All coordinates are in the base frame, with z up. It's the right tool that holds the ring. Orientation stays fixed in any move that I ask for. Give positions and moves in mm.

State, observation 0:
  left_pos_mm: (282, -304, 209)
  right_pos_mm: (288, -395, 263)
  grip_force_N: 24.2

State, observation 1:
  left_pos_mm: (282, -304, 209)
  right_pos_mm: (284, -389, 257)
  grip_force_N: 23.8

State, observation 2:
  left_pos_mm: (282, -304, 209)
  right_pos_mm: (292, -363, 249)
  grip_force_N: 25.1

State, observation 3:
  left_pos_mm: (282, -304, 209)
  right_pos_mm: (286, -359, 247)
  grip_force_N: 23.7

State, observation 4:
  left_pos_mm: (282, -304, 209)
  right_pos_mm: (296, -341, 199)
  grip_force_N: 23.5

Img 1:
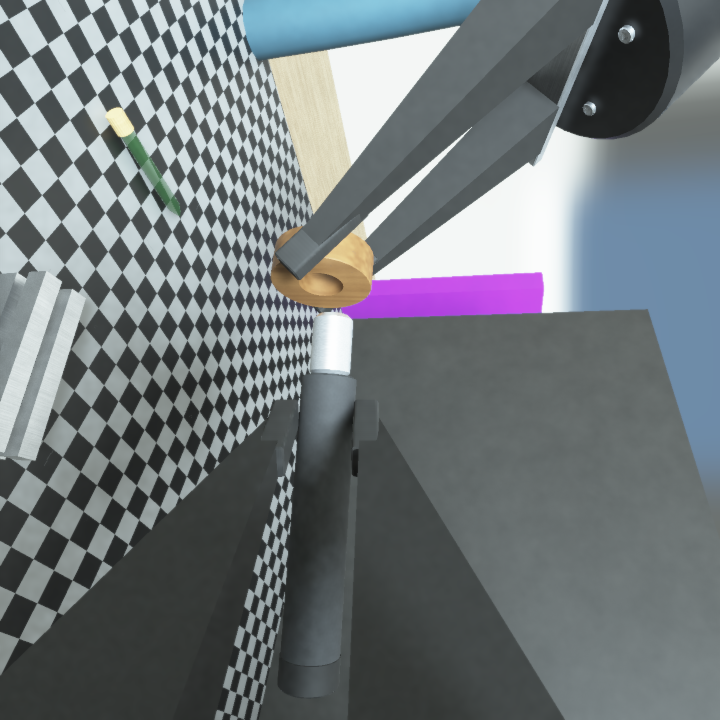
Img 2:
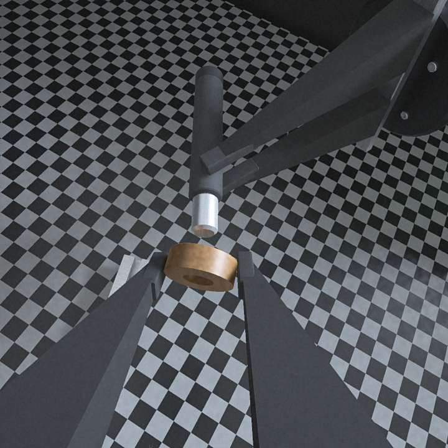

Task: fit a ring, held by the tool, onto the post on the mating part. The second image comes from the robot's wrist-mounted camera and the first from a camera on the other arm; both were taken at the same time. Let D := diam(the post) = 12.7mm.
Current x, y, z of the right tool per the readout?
(296, -341, 199)
